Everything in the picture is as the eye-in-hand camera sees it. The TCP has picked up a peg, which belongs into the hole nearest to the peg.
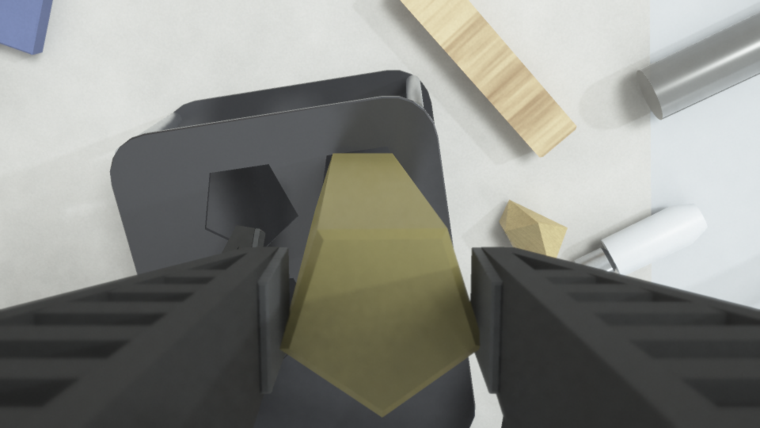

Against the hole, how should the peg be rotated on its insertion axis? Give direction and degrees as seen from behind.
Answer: Anticlockwise 9°
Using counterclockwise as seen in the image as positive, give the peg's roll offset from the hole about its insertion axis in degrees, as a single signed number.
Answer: -9
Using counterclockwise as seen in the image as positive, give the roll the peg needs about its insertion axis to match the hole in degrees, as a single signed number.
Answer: 9
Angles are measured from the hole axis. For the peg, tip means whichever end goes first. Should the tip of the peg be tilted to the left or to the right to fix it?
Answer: The tip should be tilted to the right.
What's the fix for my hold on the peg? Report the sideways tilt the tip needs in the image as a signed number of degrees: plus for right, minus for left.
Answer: 3°
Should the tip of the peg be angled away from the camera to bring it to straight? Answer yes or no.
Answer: no
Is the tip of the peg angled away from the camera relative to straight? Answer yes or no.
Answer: yes
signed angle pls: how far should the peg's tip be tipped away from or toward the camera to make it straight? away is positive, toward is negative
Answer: -10°
